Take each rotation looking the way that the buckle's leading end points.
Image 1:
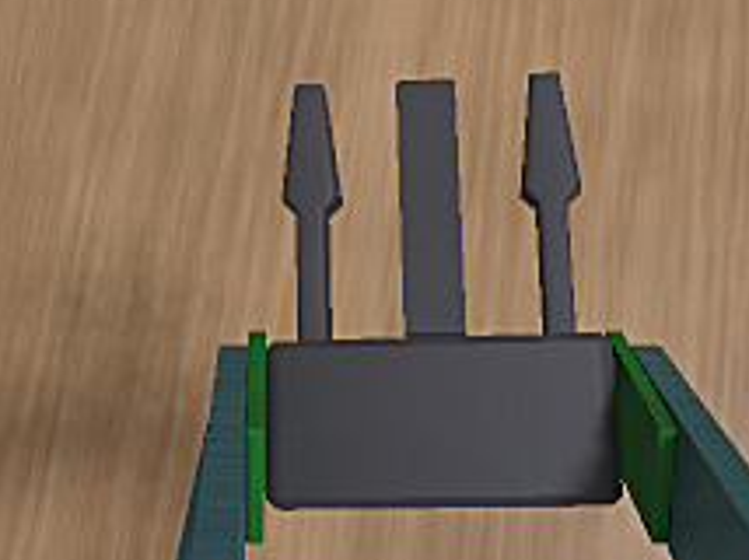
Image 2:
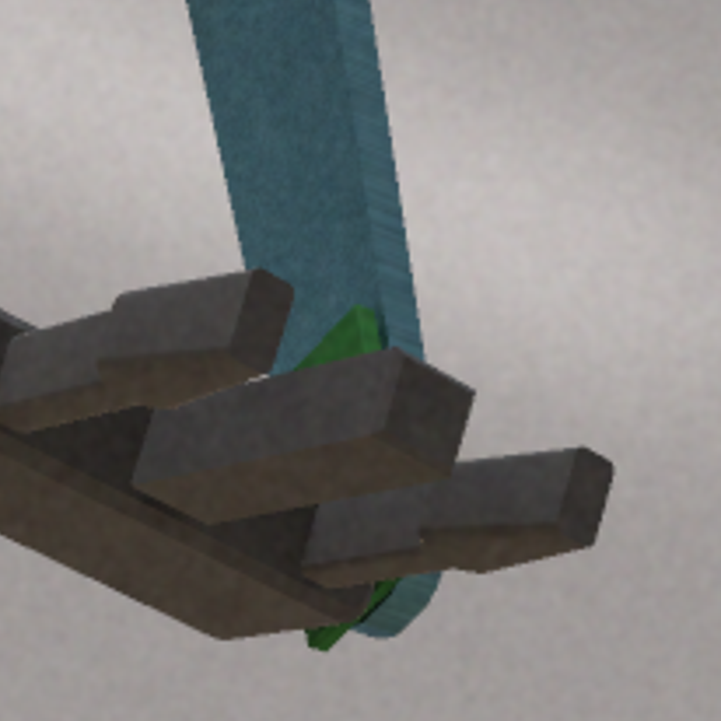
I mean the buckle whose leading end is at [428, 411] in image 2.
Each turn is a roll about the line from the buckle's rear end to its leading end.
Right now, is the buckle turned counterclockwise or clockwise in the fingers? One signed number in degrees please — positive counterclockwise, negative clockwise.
8

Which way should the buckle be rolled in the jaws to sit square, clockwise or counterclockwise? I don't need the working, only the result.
Clockwise
